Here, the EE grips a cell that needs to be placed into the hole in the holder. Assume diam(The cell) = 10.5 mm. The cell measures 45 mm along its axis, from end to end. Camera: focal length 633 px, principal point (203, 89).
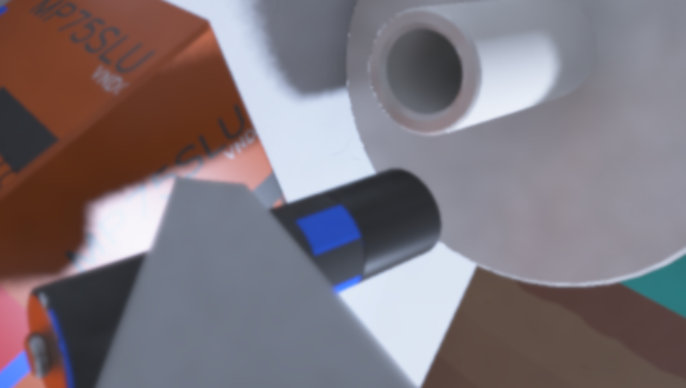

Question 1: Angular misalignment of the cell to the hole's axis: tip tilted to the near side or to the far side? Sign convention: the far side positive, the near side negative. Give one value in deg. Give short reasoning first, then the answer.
If it were straight, the cell would be seen about 40° from end-on
It's seen about 46° from end-on
Its back end leans 46 - 40 = 6° to the far side, so its tip points to the near side
Answer: -6
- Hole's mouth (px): (419, 72)
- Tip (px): (406, 210)
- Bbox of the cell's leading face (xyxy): [374, 169, 442, 252]
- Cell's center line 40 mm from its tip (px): (90, 334)
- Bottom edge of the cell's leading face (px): (421, 252)
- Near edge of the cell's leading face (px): (439, 204)
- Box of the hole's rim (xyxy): [383, 28, 459, 115]
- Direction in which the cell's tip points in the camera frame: [0.84, -0.17, 0.51]
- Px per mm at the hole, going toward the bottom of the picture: 7.7
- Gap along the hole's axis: 9.8 mm
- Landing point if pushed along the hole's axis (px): (453, 191)
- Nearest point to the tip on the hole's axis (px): (370, 82)
